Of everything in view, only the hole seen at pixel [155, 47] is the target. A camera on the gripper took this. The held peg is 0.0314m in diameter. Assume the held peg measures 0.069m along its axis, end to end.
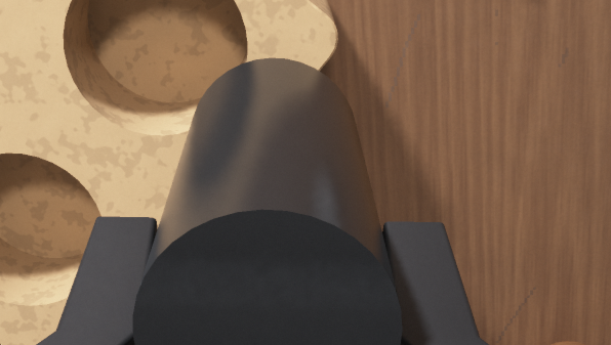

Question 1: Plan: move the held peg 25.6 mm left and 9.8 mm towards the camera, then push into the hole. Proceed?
Yes. It's already straight, so go ahead.
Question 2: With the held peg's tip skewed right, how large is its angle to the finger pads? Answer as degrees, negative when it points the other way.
0
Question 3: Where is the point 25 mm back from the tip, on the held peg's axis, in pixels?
(272,190)
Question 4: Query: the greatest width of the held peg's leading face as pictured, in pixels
166
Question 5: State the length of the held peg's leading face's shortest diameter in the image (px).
157
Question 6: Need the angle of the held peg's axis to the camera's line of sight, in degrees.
19
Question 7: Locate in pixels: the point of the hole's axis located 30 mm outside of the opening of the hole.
(131,90)
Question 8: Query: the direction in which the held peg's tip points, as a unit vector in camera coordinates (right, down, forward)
[0.01, -0.42, 0.91]
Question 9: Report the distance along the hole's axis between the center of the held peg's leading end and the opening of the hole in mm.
Hard to tell when looking along the axis: roughly 0 to 18 mm. A side view would help.
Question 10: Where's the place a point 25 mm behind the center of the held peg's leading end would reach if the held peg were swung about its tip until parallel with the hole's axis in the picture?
(273,189)
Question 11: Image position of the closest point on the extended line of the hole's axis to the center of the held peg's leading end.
(150,55)
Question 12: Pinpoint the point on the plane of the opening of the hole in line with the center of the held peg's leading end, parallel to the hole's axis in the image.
(273,129)
